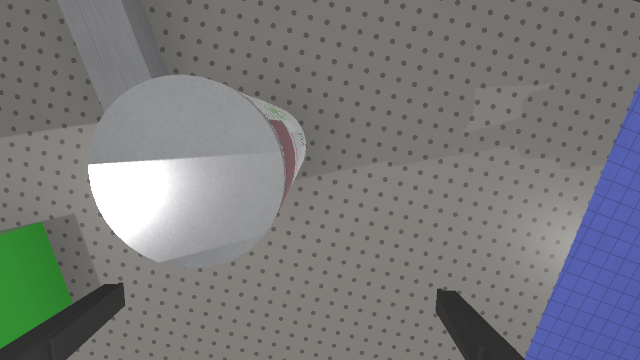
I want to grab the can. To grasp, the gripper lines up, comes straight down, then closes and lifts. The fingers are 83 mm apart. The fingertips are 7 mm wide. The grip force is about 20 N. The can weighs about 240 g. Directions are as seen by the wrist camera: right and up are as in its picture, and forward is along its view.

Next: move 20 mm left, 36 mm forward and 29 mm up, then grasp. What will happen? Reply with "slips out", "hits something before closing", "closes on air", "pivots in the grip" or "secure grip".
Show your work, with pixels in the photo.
Open fingertips: [127, 182] and [348, 186]
Their height above the table: 100 mm
Way in: clear.
The fingers overlap it by 34 mm from their tips.
Width at the pads: 51 mm
Once gripped, the pads press on it about 15° from head-on.
Weight: about 240 g
Center of mass: [243, 154], 9 mm horizontally from the middle of where it's gripped
The pads can hold that.
Answer: secure grip
